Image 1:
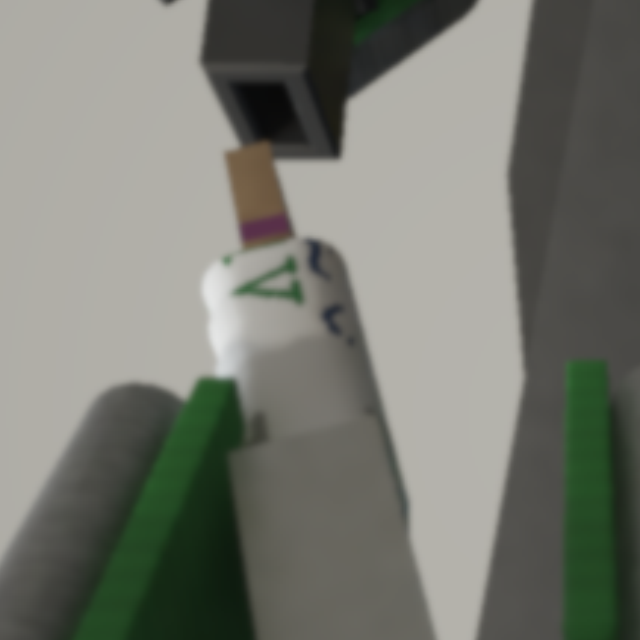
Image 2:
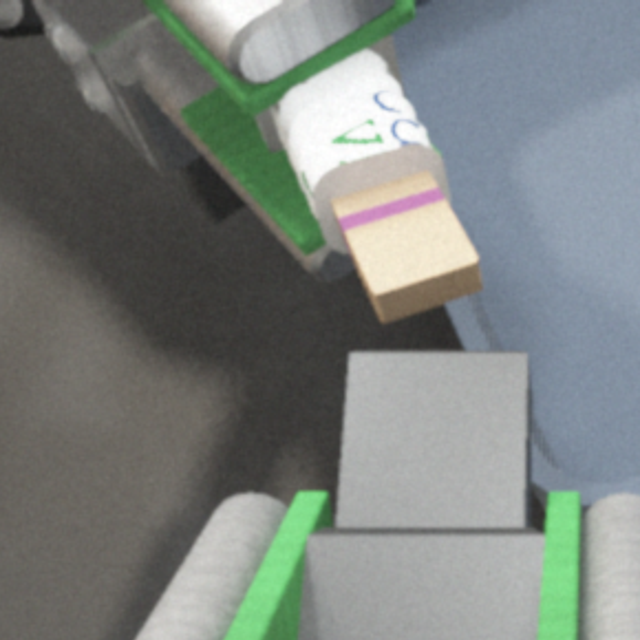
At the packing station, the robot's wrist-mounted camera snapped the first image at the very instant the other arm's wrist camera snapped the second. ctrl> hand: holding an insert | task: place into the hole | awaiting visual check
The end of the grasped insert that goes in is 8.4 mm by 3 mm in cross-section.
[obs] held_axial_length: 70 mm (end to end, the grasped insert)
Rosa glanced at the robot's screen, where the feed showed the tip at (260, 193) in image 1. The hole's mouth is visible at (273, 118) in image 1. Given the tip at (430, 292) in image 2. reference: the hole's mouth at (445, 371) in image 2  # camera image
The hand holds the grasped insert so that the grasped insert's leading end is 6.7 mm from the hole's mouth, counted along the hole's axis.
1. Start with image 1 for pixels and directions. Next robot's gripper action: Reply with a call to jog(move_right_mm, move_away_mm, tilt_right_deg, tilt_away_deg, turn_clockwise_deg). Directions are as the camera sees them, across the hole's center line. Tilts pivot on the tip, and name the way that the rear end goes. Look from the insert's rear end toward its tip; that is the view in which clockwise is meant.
jog(0.3, 1.4, -11, 28, 0)
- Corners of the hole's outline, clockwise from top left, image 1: (234, 84), (283, 85), (310, 150), (264, 149)
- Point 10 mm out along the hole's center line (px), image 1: (259, 245)
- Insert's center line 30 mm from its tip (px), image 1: (329, 513)
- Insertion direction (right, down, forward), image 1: [0.02, -0.94, 0.34]
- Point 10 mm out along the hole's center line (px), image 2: (451, 254)
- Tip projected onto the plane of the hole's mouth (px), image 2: (426, 371)
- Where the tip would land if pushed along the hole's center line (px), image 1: (270, 107)

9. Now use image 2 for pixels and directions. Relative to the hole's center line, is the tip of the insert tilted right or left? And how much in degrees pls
Right, 20 degrees
